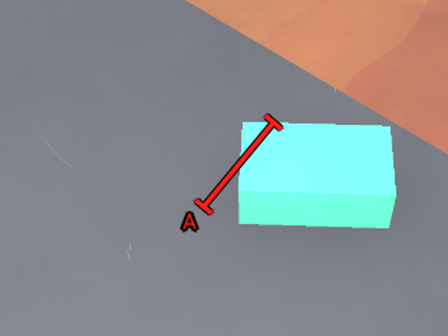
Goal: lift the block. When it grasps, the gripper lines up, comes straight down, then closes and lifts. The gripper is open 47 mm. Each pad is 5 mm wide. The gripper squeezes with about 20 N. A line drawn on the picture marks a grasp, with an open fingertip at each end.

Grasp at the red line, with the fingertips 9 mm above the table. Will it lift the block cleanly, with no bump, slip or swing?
No.
